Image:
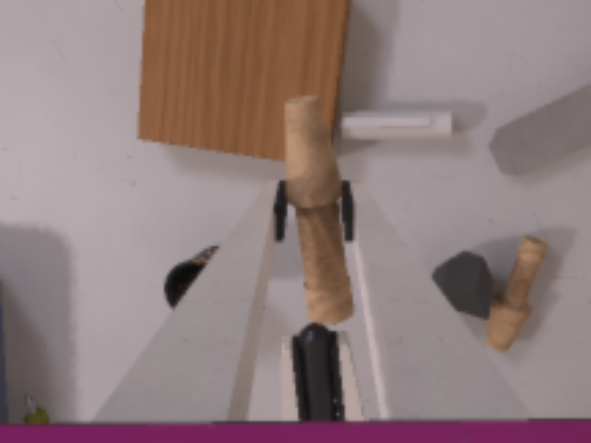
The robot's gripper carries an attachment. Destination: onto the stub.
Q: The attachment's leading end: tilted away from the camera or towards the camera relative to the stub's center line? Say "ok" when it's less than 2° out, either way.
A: ok

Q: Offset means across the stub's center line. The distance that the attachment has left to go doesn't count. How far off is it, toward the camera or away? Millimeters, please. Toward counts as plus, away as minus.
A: -6 mm

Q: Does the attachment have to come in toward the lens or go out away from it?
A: in

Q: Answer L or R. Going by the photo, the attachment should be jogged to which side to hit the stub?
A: L

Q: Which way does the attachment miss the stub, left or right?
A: right
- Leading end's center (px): [331, 313]
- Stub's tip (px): [314, 326]
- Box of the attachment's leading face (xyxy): [308, 303, 354, 324]
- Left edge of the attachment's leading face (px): [308, 316]
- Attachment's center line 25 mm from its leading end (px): [320, 232]
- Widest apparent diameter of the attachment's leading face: 46 px
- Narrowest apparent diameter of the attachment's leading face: 21 px
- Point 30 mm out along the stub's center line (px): [305, 224]
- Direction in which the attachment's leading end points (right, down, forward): [0.12, 0.96, 0.26]
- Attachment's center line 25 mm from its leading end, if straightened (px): [325, 231]
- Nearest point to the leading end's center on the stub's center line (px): [314, 325]
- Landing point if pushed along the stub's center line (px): [331, 315]
